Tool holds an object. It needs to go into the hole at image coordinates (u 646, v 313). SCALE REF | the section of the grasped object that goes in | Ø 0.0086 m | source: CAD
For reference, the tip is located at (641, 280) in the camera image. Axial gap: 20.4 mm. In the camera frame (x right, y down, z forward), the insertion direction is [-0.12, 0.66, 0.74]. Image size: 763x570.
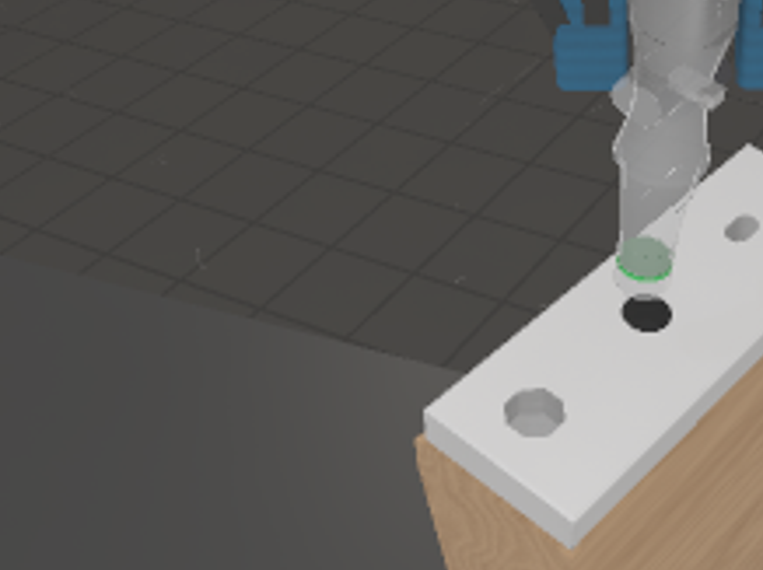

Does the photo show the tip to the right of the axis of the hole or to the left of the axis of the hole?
Left

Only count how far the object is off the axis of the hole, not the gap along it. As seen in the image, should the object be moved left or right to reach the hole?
Right

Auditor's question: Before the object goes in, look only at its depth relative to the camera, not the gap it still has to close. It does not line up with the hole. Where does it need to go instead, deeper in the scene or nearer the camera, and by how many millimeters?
Deeper in the scene, 12 mm

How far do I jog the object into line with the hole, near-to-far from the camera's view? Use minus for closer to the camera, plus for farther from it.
+12 mm

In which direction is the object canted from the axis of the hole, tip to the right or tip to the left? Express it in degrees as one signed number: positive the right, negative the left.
0

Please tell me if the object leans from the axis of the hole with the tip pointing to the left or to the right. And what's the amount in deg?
0°
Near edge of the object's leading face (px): (638, 300)
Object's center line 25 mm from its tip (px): (660, 158)
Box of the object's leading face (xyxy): [615, 261, 667, 300]
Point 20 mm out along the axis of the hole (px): (659, 231)
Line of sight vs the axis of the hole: 42°
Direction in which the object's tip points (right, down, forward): [-0.12, 0.66, 0.74]
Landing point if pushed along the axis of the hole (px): (629, 363)
